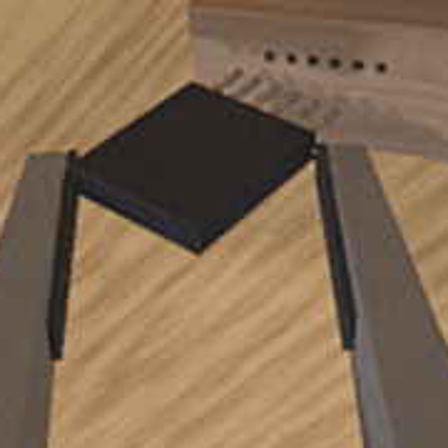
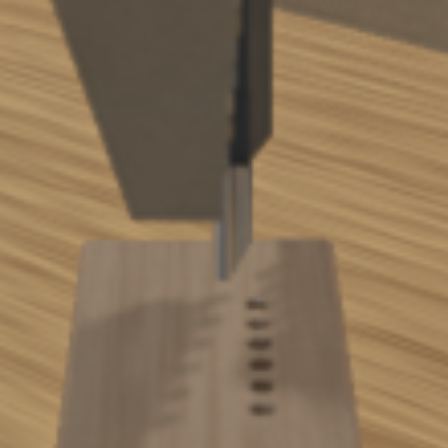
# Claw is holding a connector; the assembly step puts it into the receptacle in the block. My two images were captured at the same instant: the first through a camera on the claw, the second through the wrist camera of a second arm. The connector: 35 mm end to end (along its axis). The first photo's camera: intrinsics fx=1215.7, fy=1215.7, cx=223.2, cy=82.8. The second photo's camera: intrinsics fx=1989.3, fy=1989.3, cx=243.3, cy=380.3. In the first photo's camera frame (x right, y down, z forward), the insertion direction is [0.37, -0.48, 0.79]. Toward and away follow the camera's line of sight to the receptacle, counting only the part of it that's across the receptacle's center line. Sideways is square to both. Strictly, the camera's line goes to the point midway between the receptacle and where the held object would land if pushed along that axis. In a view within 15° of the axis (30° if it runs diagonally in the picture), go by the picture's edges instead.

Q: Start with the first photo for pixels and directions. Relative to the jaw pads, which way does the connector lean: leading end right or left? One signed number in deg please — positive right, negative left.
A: +40
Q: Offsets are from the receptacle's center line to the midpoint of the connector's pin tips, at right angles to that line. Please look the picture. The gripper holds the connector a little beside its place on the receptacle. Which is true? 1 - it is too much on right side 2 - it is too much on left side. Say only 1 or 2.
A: 2
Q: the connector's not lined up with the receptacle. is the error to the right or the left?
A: to the left
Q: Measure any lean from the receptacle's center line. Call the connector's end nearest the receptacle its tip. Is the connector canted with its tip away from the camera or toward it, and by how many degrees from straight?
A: Tip toward the camera, 9°
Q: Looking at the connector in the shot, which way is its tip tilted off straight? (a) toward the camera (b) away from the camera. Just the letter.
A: a
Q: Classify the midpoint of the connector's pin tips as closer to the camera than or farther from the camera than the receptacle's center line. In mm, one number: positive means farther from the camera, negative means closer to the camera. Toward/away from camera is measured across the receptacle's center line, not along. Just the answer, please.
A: +3.7
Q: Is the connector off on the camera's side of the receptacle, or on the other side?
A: the other side
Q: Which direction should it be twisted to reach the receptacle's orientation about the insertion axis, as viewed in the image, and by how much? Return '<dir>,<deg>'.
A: counterclockwise,6
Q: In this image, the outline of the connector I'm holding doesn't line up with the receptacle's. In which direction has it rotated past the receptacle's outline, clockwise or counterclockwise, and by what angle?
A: Clockwise, 6°.
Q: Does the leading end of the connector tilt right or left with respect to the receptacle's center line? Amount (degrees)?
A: 13 degrees right
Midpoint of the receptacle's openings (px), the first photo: x=324, y=62
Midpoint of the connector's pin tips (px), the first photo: x=287, y=91
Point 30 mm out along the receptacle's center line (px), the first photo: x=252, y=170
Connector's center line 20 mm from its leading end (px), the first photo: x=202, y=155
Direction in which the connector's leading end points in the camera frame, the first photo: [0.61, -0.43, 0.66]
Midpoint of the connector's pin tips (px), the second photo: x=233, y=261
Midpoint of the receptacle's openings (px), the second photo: x=259, y=353
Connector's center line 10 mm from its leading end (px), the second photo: x=233, y=132
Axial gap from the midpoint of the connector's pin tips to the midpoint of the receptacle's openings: 6.1 mm
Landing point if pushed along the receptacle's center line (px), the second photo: x=233, y=330
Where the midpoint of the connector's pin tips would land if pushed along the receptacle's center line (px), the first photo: x=300, y=71
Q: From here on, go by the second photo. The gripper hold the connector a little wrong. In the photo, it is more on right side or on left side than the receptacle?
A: Left side
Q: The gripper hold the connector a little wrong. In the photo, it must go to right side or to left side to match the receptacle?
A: Right side
